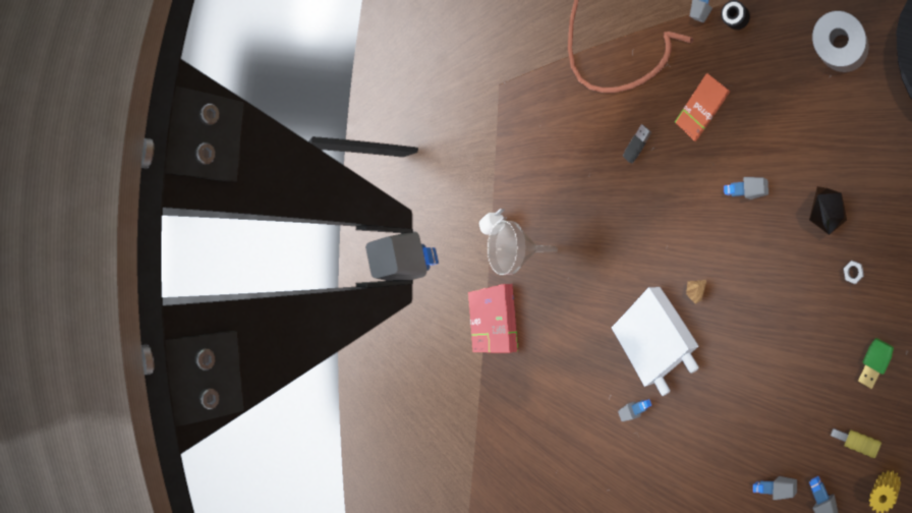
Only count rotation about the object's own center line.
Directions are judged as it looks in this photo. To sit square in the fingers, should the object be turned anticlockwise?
No
